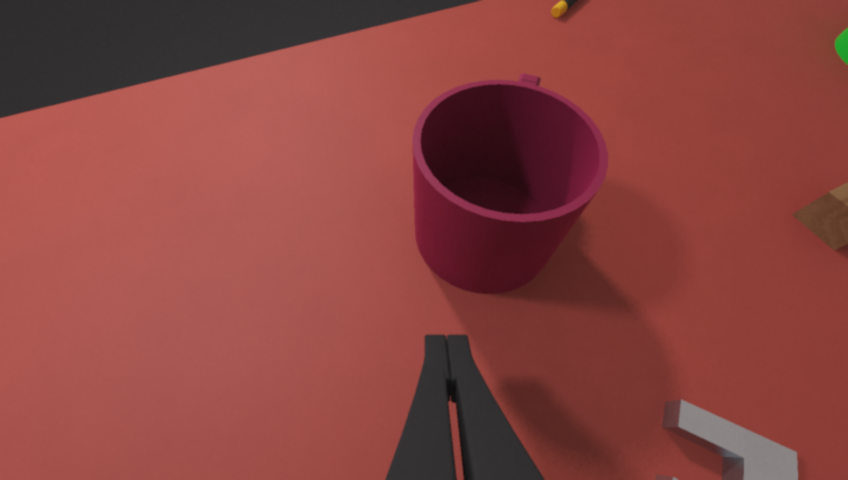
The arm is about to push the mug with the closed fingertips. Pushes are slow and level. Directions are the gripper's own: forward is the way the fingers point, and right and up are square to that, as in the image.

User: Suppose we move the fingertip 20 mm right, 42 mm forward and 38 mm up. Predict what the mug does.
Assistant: It slides along with almost no turn.

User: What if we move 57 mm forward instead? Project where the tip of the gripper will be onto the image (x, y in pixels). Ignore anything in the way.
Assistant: (439, 282)

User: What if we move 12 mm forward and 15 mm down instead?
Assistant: (443, 356)
